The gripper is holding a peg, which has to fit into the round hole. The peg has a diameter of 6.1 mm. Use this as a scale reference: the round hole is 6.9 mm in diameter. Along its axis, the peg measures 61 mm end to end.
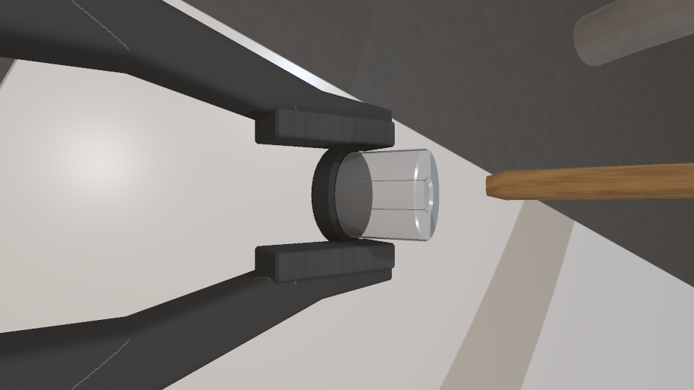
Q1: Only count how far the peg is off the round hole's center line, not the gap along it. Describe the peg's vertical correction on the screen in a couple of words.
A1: Move it down

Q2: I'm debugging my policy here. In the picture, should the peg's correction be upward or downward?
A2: Downward
